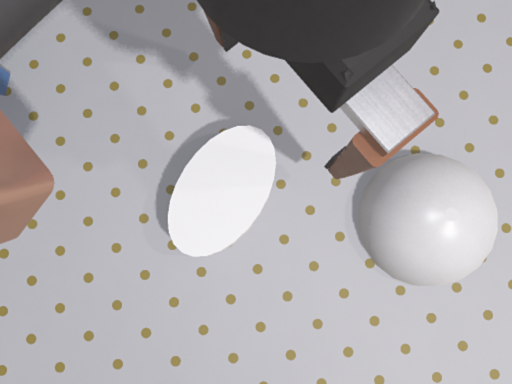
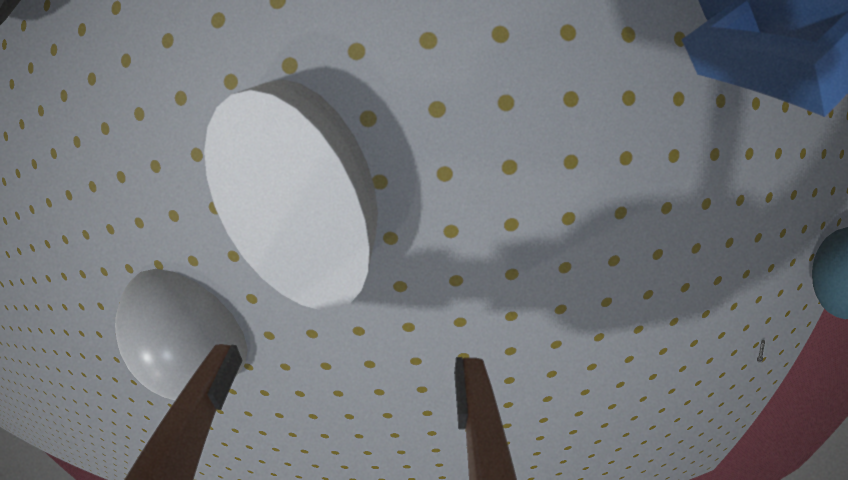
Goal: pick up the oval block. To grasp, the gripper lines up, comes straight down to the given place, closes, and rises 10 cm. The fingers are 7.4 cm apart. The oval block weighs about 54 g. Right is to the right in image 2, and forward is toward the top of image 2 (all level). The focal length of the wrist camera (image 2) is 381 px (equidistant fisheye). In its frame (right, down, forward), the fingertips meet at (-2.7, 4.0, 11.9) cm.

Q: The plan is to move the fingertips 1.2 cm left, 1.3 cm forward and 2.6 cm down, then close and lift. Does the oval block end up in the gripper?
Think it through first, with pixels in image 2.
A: Open fingertips: (227, 277) and (417, 284)
Their height above the table: 0.8 cm
Way in: clear.
The fingers overlap it by 1.6 cm from their tips.
They only catch its edge, so the first finger pushes it aside.
Answer: No.

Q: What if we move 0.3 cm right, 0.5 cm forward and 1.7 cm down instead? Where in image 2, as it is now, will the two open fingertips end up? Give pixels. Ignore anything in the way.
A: (260, 311) and (461, 318)
